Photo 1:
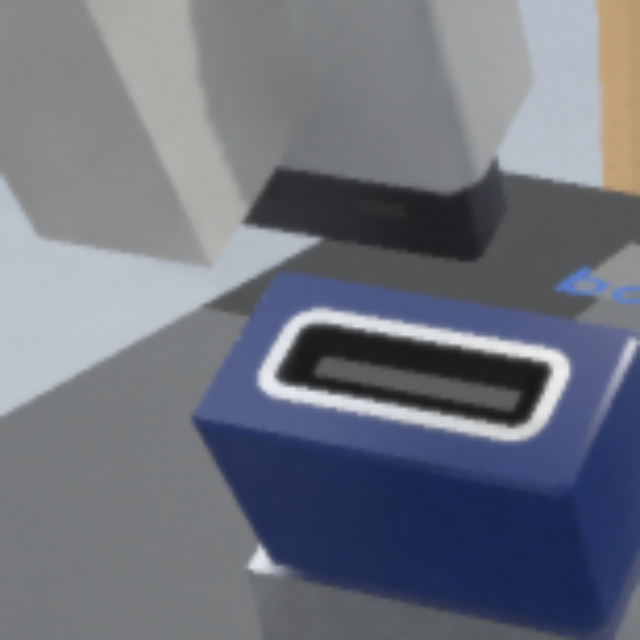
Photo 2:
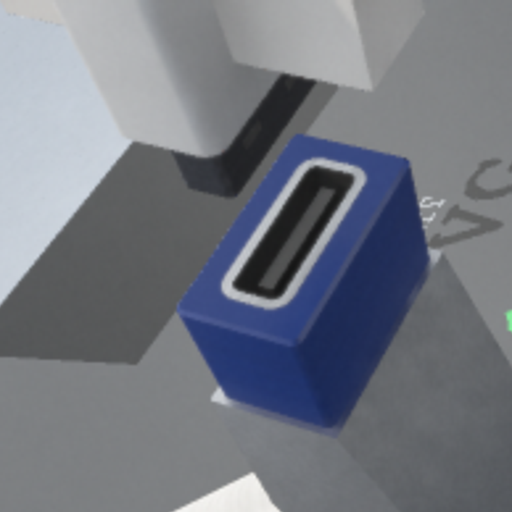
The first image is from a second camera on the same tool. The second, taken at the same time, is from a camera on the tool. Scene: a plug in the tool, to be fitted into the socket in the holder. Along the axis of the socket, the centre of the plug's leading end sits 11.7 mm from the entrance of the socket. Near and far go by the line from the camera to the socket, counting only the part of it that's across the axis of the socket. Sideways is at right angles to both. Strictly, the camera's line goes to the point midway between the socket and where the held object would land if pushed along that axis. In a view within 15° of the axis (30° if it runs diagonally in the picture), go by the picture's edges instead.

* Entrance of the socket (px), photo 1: (412, 373)
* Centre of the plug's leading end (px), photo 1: (355, 211)
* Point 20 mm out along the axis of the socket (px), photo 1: (301, 69)
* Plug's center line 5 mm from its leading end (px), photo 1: (325, 128)
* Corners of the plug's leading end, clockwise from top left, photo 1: (238, 157), (515, 200), (479, 268), (198, 221)
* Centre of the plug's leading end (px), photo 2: (257, 127)
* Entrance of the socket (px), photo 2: (295, 230)
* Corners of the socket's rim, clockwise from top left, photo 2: (310, 164), (359, 175), (278, 302), (228, 288)
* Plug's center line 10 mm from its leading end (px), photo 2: (216, 17)
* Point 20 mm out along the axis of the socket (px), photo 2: (224, 39)
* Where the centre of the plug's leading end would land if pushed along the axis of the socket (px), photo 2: (295, 230)
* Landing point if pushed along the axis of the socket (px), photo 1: (414, 372)
